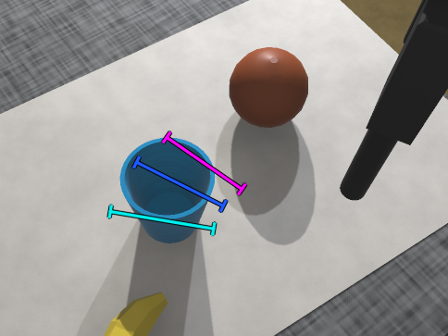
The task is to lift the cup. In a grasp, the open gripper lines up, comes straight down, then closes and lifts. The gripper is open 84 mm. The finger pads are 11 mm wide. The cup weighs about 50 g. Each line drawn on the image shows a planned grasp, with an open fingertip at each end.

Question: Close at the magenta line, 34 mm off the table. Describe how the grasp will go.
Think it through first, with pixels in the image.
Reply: Open fingertips: (166, 137) and (241, 189)
Way in: clear.
Between the pads: nothing. They close 4 mm to the side of it.
Answer: The fingers miss it, and close on air.
